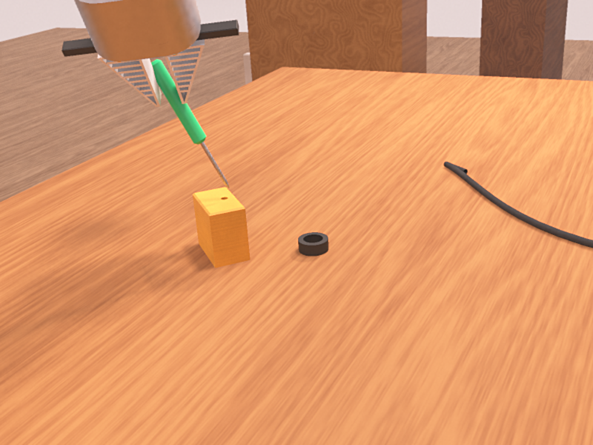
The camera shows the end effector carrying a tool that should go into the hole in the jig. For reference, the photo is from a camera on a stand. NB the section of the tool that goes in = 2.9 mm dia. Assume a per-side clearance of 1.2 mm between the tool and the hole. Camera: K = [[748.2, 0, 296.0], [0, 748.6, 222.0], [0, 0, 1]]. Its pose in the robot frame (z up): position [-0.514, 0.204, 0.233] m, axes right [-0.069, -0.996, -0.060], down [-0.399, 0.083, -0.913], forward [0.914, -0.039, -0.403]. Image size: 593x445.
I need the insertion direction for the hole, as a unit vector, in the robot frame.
[0.00, 0.00, -1.00]
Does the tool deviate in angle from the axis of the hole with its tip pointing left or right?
right
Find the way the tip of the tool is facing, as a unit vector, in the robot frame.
[-0.10, -0.42, -0.90]
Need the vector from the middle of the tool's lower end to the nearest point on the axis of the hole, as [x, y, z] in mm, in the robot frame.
[0.1, 4.2, 0.0]
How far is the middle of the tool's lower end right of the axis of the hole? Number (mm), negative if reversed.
4.2
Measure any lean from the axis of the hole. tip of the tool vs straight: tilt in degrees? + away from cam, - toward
-8°
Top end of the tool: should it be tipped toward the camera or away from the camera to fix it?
toward
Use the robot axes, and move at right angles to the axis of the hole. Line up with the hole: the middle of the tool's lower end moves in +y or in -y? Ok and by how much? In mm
+y, 4.2 mm
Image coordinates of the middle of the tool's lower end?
(229, 188)
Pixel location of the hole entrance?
(224, 198)
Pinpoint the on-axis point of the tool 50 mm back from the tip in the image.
(192, 127)
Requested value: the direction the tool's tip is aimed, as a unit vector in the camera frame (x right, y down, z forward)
[0.48, 0.83, 0.29]
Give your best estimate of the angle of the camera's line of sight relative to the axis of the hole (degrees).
69 deg
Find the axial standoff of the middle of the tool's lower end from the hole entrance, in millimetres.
7.5 mm
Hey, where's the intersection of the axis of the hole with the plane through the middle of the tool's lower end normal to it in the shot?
(223, 188)
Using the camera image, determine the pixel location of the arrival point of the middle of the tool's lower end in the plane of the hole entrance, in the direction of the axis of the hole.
(230, 198)
